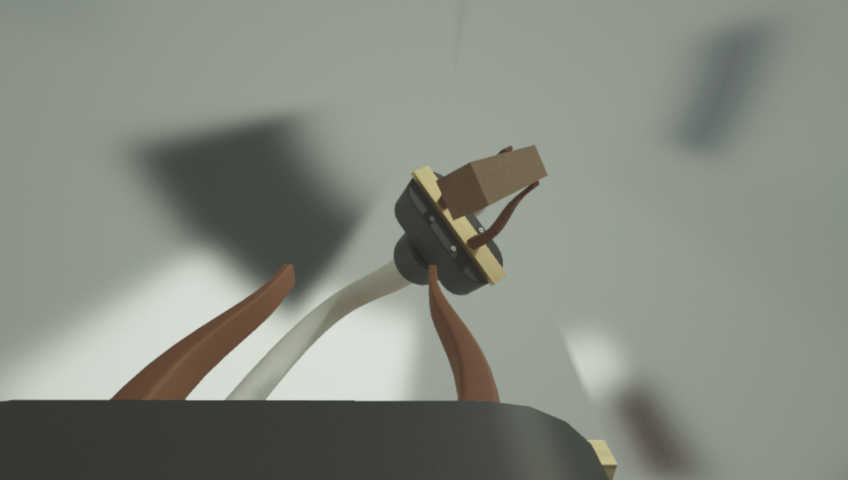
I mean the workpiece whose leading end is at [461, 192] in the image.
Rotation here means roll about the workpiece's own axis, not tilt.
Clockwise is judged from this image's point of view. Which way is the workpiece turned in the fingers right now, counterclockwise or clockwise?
Clockwise
